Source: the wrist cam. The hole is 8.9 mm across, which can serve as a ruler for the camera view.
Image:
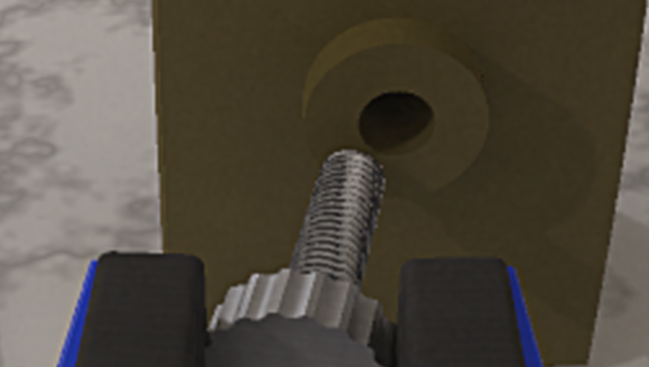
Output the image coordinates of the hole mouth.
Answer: [396, 123]
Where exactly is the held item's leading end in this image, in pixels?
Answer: [353, 176]
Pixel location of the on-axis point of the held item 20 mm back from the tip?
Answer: [323, 283]
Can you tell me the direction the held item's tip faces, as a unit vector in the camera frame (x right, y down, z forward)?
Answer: [0.17, -0.36, 0.92]
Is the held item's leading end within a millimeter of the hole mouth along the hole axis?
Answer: Yes
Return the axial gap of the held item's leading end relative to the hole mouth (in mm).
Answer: 0.8
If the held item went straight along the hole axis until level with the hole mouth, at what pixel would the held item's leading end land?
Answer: [352, 172]
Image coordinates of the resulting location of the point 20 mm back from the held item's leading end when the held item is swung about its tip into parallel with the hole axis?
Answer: [357, 284]
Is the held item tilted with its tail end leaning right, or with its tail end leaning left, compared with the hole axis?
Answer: Left
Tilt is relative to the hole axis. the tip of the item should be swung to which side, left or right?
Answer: left
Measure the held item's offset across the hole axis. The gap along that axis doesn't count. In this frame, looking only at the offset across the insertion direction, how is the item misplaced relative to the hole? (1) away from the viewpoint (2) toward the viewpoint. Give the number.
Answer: 1
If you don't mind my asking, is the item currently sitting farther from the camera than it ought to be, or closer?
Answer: farther
